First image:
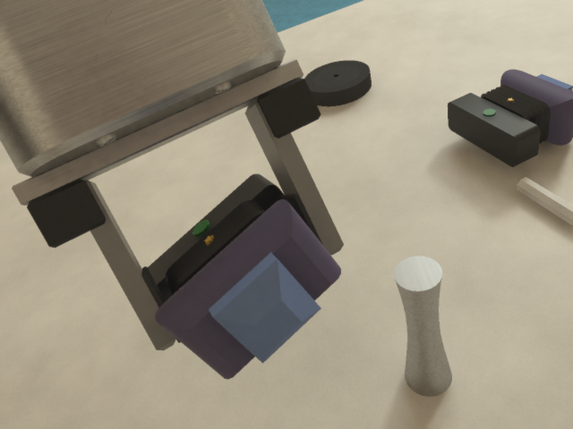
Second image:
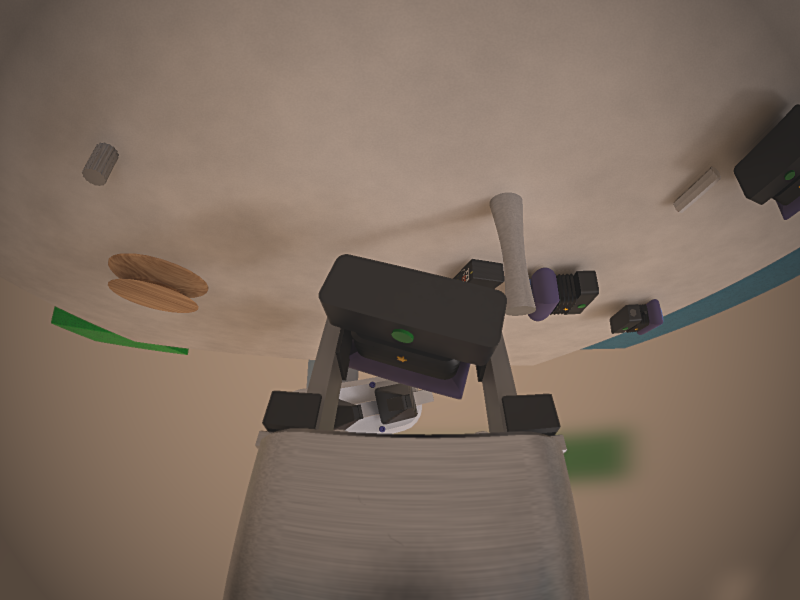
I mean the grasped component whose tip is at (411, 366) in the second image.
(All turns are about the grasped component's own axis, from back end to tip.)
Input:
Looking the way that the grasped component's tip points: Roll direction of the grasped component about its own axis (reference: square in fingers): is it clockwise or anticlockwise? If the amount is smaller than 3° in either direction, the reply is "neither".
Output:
Clockwise
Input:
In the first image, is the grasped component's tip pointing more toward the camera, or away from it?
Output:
Toward
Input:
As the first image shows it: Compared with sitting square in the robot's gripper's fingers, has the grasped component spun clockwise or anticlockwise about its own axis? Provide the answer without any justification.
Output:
Anticlockwise
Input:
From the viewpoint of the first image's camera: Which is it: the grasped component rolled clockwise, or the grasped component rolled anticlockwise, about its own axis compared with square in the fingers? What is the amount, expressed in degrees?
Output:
Anticlockwise, 16°
